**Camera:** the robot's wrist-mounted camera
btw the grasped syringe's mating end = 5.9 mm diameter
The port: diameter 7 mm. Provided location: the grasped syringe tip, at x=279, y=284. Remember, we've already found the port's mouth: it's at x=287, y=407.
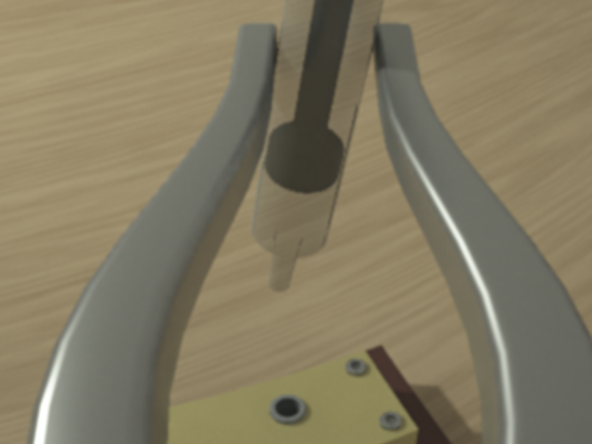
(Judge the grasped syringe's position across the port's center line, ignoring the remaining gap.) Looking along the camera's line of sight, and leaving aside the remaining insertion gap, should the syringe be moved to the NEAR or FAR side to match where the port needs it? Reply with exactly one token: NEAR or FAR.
NEAR

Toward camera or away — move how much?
1.3 mm toward the camera.

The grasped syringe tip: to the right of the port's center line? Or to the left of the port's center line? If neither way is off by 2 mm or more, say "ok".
ok

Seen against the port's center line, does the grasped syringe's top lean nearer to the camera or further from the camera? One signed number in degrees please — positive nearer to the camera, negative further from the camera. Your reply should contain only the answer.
6

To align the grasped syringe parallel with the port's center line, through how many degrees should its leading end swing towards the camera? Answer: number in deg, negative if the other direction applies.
6

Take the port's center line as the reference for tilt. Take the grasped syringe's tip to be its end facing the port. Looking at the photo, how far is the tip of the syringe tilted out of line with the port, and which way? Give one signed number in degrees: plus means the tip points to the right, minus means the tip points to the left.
-8°
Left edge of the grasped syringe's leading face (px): x=268, y=283
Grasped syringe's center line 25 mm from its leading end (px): x=293, y=213
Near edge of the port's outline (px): x=288, y=417
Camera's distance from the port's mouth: 21.5 cm
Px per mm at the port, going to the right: 3.7
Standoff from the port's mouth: 51.9 mm
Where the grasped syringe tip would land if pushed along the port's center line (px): x=286, y=403
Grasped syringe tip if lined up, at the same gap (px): x=280, y=288
